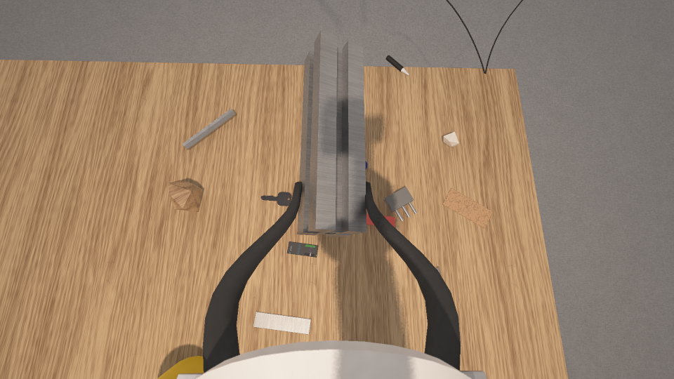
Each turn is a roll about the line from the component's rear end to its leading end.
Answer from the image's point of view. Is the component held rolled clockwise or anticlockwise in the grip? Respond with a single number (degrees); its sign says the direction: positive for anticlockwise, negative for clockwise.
-25
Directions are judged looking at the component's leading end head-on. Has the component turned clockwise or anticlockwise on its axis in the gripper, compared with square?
anticlockwise
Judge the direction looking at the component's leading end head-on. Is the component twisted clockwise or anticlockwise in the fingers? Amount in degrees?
25° anticlockwise
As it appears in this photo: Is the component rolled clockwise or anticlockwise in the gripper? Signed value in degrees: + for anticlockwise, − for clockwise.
-25
